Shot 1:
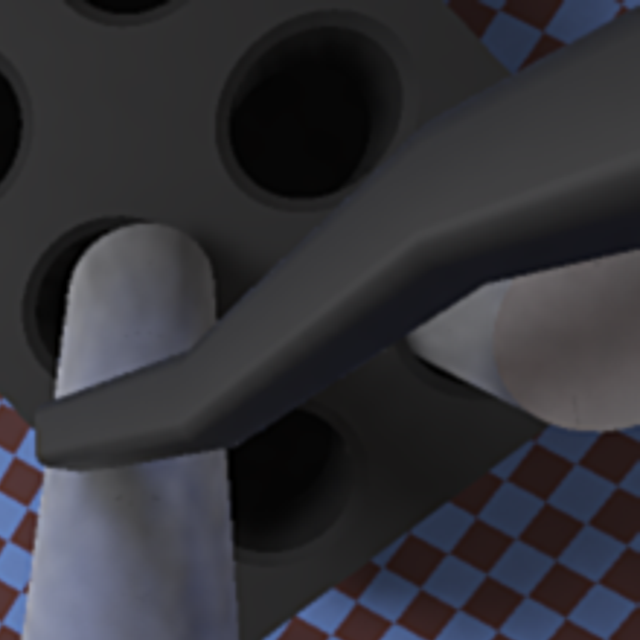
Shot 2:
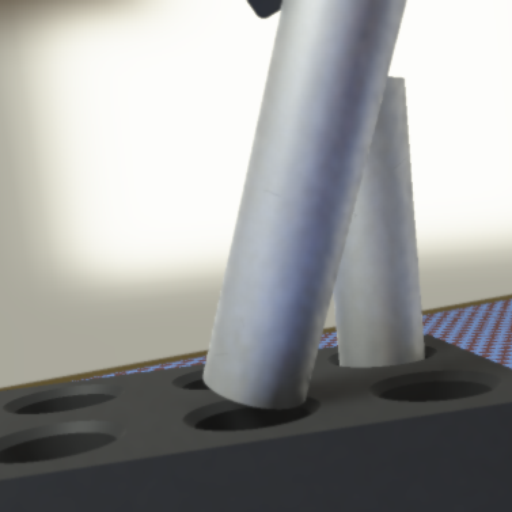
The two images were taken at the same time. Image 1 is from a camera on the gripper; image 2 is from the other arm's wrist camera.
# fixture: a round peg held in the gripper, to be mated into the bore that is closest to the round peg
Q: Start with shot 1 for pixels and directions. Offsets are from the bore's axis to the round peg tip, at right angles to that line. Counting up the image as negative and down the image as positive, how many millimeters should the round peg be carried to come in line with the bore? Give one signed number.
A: +2 mm
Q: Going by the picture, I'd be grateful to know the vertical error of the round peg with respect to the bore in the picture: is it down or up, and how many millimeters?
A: Up, 2 mm
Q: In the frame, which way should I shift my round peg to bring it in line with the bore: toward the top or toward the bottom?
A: bottom
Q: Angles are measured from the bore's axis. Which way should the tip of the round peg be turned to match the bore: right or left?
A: Right
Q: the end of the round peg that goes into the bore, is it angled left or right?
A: left
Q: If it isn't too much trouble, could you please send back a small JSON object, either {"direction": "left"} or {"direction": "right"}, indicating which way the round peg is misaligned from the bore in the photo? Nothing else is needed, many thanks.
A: {"direction": "right"}
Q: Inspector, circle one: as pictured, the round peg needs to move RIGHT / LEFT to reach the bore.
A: Left
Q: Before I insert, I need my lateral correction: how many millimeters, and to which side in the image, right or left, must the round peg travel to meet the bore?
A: 4 mm, left
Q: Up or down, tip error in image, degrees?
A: Up 20°
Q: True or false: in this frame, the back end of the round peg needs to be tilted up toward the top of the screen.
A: True
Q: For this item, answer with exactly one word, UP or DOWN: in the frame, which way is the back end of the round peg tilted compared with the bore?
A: DOWN
